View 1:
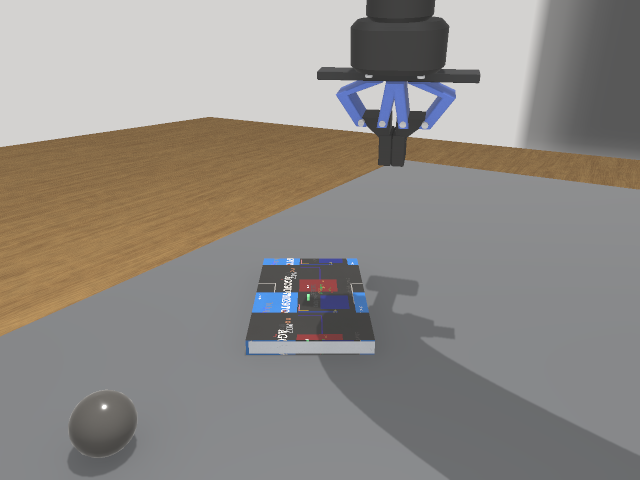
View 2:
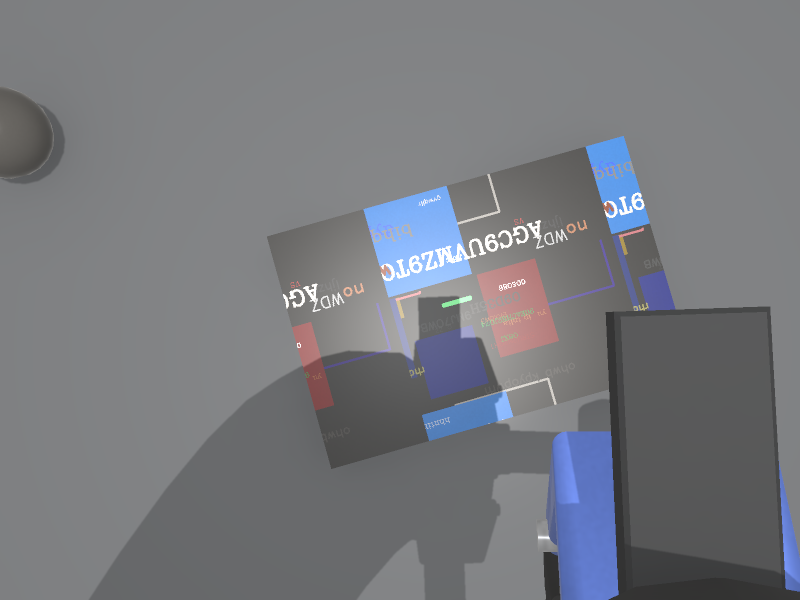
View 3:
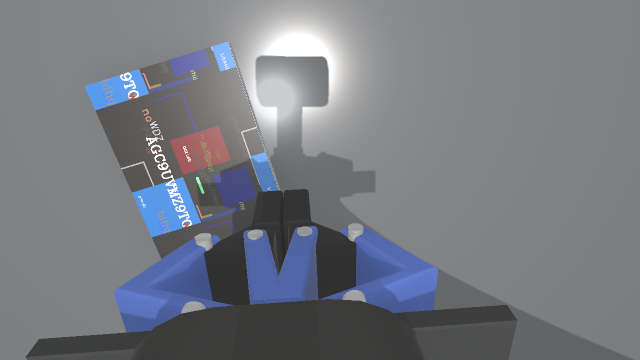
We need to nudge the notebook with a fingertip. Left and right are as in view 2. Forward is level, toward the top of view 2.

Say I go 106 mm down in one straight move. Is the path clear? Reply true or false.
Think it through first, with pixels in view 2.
Path of the gripper's tip: (606, 595) to (508, 466)
Height above the table: 129 mm to 23 mm
Nothing is in the way.
Answer: true
